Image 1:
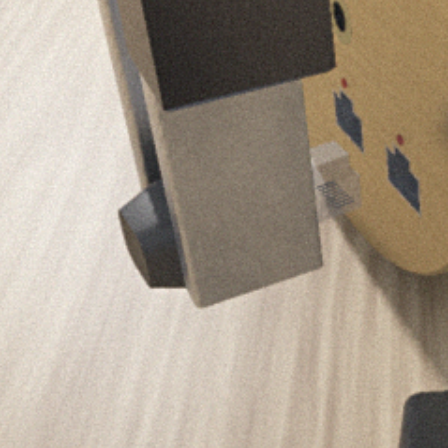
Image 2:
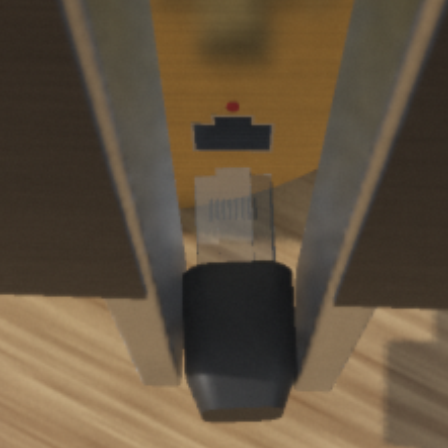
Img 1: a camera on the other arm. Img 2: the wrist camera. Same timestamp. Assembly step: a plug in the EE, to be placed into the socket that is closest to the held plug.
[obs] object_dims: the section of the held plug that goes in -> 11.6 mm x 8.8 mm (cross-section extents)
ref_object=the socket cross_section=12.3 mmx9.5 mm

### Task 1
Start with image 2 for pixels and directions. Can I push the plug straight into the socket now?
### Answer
Not yet. Swing the plug's rear end 3 degrees to the left, pivoting on its tip. Move the plug 0.52 cm further from the camera. Then slide it straight in.
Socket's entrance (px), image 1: (403, 180)
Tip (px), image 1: (345, 174)
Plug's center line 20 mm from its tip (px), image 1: (234, 213)
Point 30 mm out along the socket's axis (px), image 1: (241, 233)
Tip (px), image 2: (232, 185)
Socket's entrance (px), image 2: (232, 137)
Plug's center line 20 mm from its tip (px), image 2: (238, 310)
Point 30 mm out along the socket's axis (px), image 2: (230, 316)
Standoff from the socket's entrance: 1.09 cm
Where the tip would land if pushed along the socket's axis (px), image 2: (233, 118)
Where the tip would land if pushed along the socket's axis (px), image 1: (402, 156)
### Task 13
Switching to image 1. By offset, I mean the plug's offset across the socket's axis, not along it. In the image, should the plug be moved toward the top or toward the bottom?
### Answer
Bottom
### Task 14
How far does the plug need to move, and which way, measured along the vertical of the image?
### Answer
4.1 mm toward the bottom
